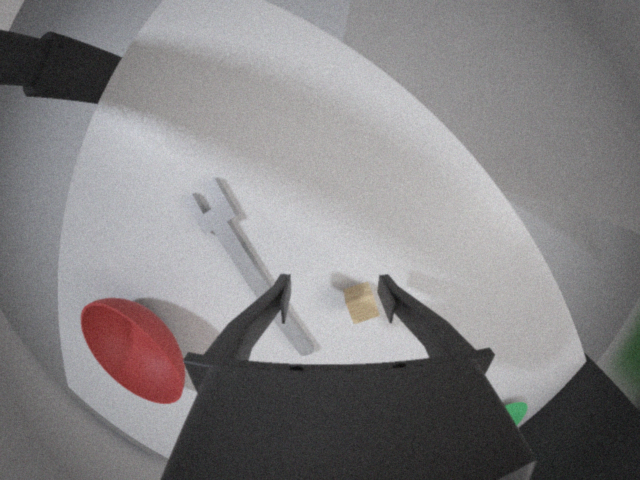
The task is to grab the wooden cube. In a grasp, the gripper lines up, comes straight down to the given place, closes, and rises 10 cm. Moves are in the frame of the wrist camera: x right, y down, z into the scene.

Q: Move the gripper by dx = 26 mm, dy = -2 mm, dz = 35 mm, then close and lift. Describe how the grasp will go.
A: The fingers miss it, and close on air.

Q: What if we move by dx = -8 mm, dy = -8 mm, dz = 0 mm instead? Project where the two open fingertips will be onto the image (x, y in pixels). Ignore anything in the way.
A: (279, 270) and (366, 270)

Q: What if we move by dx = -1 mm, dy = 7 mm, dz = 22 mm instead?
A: (293, 287) and (369, 287)

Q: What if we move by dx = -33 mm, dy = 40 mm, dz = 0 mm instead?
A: (245, 338) and (326, 341)

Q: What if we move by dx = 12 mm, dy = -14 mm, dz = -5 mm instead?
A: (309, 261) and (398, 262)
